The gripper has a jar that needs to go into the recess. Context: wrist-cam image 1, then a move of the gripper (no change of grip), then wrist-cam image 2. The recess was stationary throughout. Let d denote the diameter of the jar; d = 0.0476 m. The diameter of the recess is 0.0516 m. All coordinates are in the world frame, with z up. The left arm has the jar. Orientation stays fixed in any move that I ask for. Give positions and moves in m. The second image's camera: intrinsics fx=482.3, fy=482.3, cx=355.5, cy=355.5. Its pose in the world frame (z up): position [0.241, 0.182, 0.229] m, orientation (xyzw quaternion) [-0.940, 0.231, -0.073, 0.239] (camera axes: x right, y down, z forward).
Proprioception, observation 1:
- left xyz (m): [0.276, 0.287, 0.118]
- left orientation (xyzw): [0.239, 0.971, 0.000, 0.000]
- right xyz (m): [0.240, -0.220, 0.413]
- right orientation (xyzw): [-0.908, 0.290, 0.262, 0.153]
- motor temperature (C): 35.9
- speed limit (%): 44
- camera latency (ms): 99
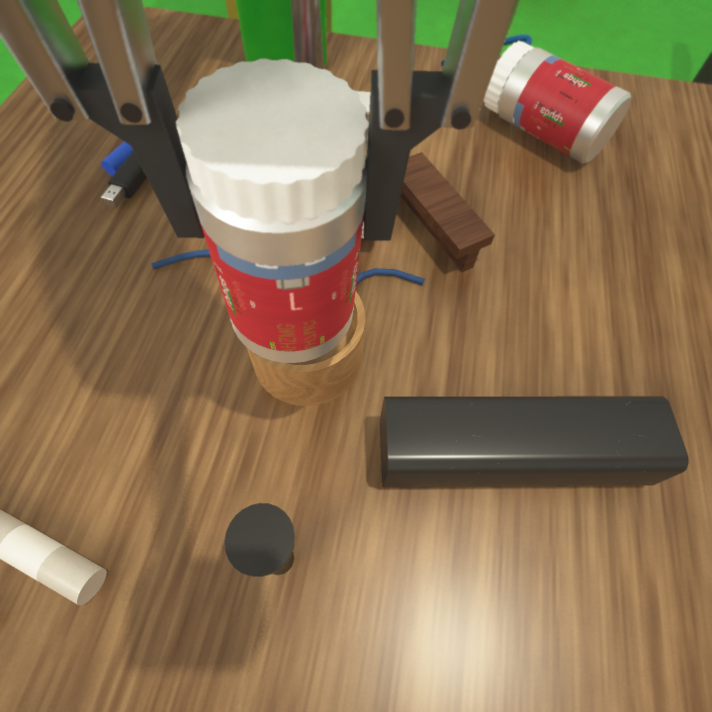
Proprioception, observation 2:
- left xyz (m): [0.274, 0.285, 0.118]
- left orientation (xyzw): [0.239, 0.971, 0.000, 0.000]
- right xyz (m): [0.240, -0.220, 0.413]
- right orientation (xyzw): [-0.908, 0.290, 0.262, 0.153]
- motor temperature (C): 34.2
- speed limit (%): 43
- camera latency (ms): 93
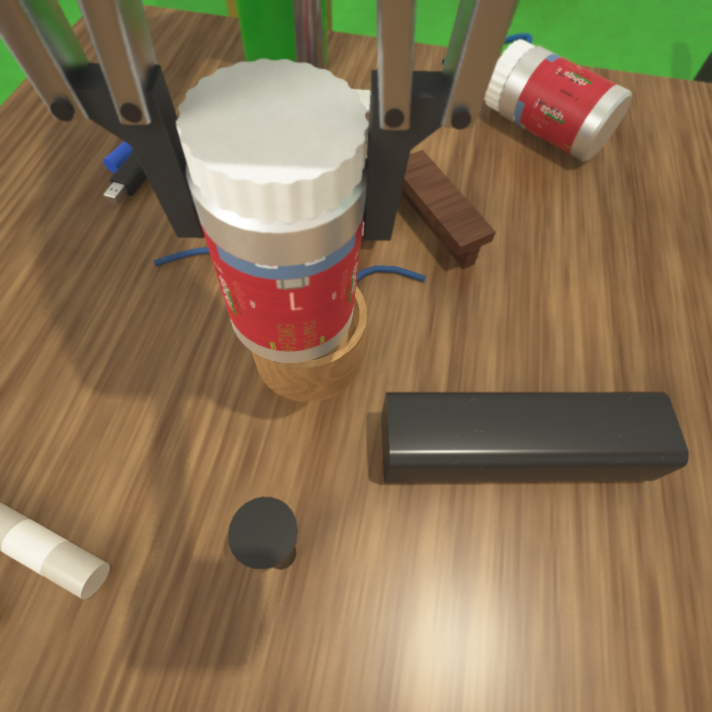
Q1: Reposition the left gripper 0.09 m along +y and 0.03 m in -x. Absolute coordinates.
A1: [0.244, 0.375, 0.118]
